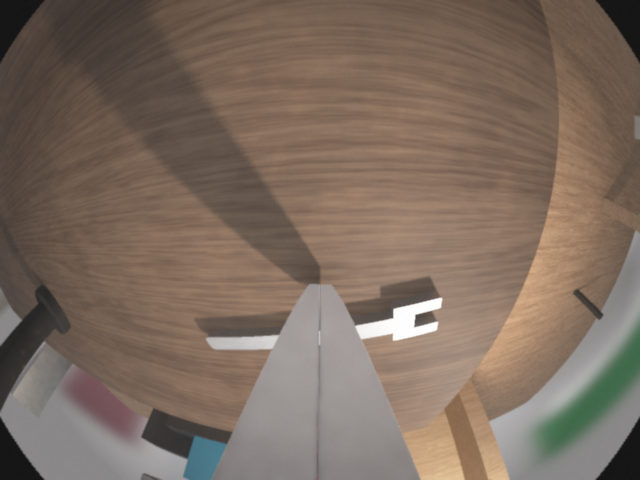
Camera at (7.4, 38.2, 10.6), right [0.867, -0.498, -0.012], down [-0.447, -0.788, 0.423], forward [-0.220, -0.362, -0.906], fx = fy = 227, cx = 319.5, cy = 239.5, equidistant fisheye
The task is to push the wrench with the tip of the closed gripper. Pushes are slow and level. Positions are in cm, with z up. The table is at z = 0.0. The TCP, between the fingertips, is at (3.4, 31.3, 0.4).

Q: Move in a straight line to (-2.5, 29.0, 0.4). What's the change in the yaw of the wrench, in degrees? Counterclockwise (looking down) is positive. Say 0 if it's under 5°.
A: 12

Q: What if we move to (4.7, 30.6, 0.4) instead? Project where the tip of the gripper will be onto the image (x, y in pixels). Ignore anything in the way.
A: (346, 290)

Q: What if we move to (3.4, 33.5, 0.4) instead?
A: (300, 262)

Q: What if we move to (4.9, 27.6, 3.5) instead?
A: (379, 359)

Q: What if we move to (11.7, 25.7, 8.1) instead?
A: (529, 384)

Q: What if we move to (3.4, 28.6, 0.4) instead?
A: (342, 320)
